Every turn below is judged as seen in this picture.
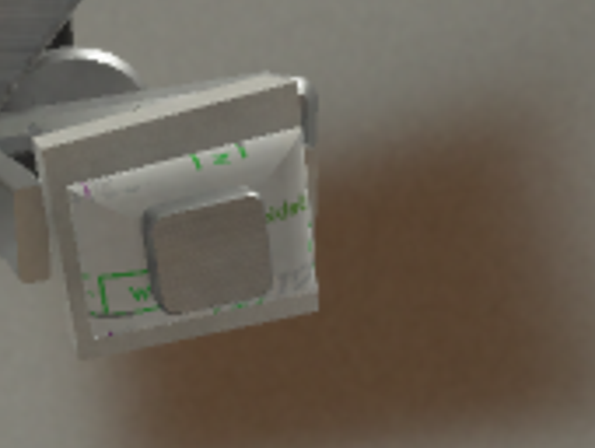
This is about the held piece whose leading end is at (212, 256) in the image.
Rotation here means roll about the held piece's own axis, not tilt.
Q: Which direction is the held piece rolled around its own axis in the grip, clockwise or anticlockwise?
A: anticlockwise
